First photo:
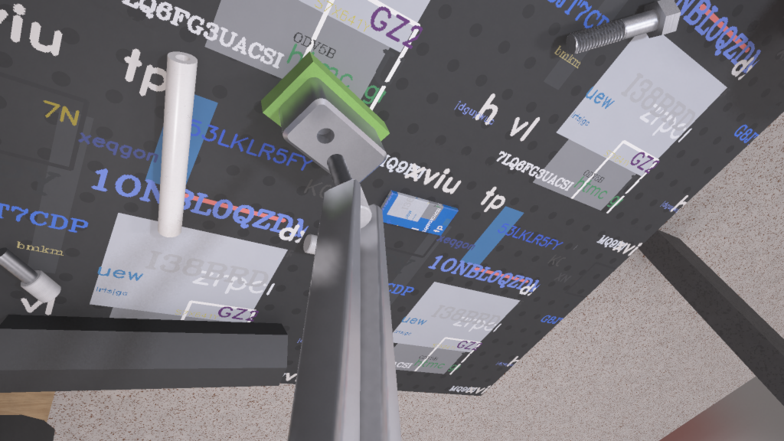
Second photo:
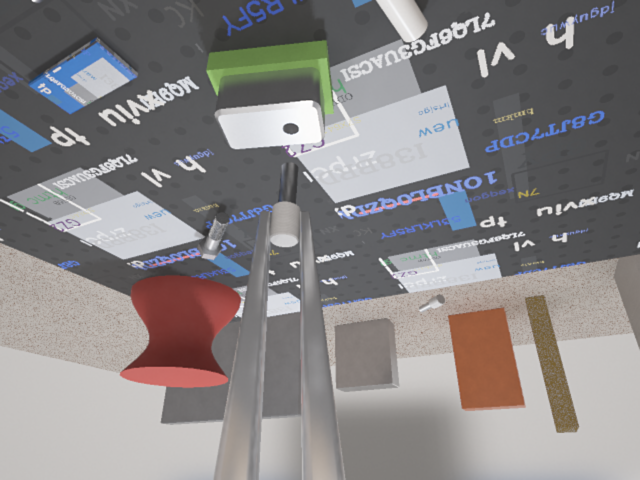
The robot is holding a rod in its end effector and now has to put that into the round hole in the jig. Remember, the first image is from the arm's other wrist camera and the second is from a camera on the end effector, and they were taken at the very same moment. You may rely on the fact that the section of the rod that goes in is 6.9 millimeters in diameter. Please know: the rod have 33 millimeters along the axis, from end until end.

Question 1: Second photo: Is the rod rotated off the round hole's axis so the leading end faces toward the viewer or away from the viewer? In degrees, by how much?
1 degree toward

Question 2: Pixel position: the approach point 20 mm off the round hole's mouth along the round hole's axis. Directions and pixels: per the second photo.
(289, 166)

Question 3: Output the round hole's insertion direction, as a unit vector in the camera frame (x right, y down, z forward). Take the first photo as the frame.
[-0.26, -0.64, 0.72]

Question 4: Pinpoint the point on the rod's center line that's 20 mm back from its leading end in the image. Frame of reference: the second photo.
(286, 210)

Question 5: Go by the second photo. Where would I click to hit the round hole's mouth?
(290, 128)

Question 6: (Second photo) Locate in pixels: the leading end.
(289, 167)

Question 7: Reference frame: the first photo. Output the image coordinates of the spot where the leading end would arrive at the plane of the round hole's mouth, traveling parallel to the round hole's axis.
(327, 134)

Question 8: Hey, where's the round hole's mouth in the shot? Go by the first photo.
(325, 136)

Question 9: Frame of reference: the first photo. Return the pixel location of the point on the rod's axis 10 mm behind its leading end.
(341, 177)

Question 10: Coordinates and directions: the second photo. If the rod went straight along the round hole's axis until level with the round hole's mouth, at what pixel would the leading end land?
(291, 130)

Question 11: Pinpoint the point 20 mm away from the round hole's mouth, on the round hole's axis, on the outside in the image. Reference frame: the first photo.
(334, 163)

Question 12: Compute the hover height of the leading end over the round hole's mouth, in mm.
19.9

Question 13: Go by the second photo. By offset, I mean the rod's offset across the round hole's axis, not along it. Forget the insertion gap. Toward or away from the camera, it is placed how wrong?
Too far away from the camera

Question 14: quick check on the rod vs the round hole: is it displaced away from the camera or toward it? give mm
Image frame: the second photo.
away from the camera, 0.9 mm

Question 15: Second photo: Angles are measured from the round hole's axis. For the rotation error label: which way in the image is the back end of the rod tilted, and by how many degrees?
Left, 2°

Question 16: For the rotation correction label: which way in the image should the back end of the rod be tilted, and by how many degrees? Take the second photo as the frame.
Right, 2°

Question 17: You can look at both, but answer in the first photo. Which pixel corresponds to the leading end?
(335, 161)
